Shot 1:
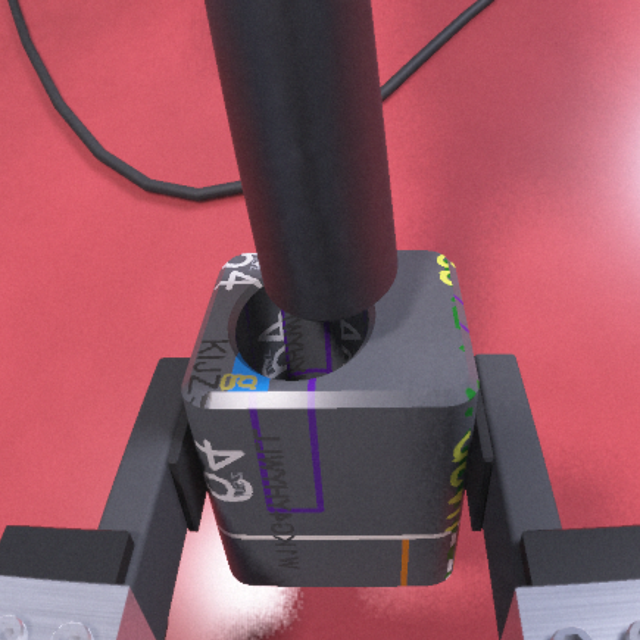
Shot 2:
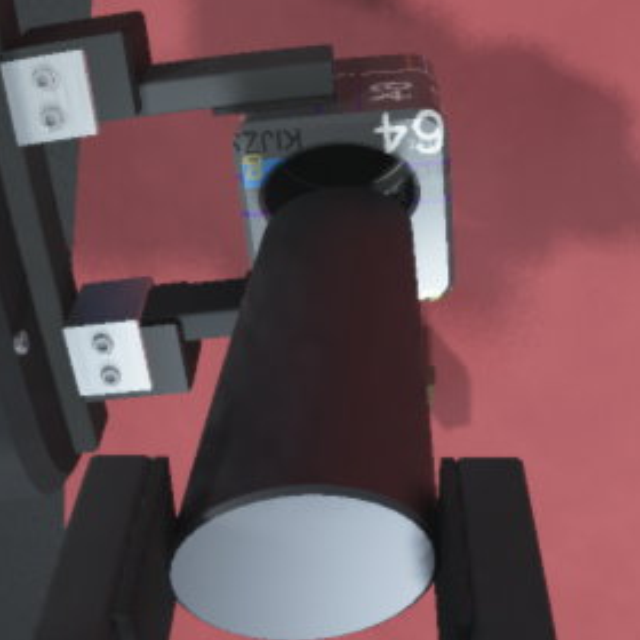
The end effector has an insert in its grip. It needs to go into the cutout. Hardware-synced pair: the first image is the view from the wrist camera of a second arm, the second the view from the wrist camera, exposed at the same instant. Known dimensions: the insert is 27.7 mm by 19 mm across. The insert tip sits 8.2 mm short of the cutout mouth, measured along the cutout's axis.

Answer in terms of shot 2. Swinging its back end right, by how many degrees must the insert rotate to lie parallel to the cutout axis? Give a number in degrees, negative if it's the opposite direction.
1
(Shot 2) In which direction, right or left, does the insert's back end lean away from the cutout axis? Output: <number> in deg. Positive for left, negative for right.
1
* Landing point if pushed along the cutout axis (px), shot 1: (332, 316)
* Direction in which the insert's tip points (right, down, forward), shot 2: [0.01, -0.53, 0.85]
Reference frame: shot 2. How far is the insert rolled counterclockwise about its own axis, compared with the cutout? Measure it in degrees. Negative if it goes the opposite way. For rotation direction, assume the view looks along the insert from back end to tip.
5
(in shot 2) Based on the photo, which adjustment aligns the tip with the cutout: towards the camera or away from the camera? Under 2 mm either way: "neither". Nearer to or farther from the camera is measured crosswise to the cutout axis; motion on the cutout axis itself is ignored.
Towards
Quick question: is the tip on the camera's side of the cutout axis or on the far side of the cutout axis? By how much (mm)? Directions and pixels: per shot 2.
Far side, 4.7 mm
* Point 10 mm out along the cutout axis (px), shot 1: (297, 255)
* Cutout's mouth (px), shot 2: (339, 195)
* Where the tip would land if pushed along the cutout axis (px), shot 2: (338, 217)
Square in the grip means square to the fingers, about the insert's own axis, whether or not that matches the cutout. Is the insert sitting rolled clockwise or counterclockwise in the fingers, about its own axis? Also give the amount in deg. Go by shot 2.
Counterclockwise, 10 degrees
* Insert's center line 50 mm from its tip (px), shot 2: (324, 349)
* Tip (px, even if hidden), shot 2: (337, 235)
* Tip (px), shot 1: (330, 268)
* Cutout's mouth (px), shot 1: (301, 314)
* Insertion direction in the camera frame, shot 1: [0.00, 0.76, 0.65]
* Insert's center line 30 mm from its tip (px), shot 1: (297, 59)
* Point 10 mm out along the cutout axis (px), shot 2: (337, 215)
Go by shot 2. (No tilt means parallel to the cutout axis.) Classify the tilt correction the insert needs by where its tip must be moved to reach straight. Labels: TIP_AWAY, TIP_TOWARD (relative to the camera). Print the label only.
TIP_TOWARD
